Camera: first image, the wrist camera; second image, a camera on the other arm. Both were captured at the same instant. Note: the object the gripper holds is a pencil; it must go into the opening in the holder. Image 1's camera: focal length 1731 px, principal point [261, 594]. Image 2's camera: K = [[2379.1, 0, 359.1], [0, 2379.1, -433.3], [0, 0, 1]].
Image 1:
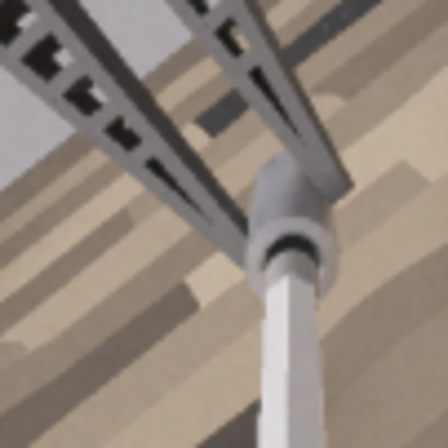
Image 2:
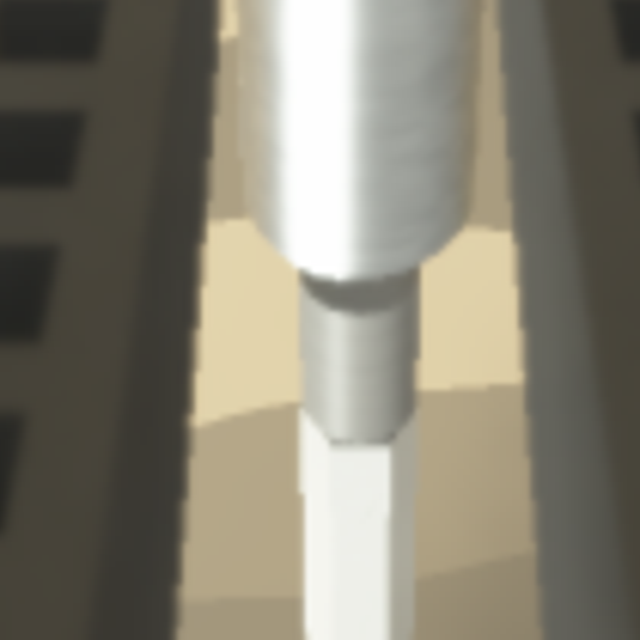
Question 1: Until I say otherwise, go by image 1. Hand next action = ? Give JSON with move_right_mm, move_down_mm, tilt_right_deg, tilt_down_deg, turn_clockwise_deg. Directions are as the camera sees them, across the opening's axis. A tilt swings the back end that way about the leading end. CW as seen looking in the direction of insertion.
{"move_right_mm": 0.0, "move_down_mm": 0.0, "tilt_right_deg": 0, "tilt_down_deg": 0, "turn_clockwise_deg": 0}
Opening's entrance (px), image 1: [292, 263]
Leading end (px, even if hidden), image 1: [292, 275]
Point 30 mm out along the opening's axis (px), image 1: [292, 322]
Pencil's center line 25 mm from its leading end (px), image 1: [292, 325]
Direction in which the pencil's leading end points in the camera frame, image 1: [0.01, -0.42, 0.91]
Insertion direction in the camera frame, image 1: [0.01, -0.42, 0.91]
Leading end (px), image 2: [359, 253]
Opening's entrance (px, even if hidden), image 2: [359, 183]
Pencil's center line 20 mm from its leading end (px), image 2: [359, 456]
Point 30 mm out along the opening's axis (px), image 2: [359, 490]
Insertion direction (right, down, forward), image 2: [0.00, -0.82, -0.57]
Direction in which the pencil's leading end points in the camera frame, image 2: [0.00, -0.82, -0.57]
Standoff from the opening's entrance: 6 mm
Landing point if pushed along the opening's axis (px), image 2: [359, 183]
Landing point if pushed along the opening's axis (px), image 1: [292, 263]
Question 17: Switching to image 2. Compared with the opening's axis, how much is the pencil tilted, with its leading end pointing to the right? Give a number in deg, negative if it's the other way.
0
